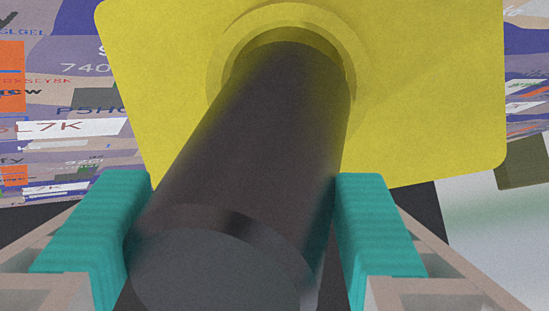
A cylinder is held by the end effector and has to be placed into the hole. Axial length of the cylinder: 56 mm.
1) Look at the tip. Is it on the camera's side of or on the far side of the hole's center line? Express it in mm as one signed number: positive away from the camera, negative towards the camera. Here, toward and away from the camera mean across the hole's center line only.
0

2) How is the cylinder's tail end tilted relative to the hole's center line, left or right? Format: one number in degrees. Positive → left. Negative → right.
13

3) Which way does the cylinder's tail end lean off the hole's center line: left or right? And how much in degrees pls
left, 13 degrees

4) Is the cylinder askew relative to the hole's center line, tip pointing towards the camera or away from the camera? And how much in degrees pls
towards, 11 degrees

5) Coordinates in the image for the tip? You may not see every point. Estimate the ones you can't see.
[290, 95]

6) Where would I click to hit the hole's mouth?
[288, 89]

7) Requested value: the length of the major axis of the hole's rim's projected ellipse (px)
121 px

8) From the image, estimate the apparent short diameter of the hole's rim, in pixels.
118 px

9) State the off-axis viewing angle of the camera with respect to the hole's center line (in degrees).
15 degrees

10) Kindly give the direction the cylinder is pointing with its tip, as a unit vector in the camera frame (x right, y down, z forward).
[0.21, -0.56, 0.80]

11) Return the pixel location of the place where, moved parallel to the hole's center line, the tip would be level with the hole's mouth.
[289, 90]

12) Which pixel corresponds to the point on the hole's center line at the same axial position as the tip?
[289, 94]
